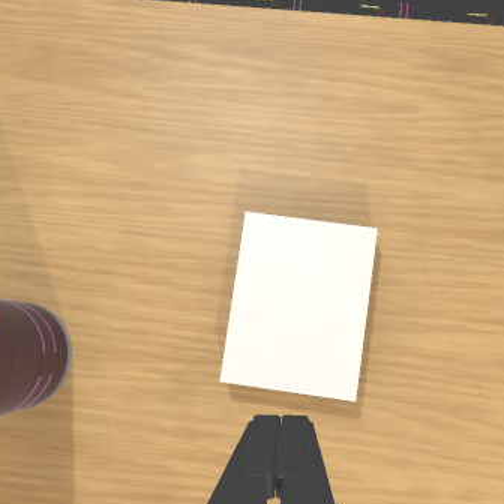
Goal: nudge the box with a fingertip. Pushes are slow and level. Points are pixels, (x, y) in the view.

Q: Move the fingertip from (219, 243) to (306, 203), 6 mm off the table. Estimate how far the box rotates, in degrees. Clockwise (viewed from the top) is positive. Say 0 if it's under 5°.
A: 35

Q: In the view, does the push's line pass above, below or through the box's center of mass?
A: Above it

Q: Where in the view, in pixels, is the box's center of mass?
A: (300, 305)

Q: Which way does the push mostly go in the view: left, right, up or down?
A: right
